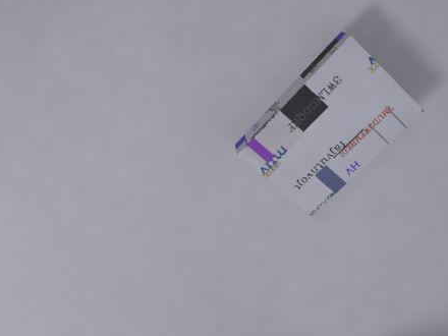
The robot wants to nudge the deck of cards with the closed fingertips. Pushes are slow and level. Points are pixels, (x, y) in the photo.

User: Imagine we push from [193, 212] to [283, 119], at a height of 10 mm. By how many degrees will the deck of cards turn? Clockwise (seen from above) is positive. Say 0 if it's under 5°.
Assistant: 27
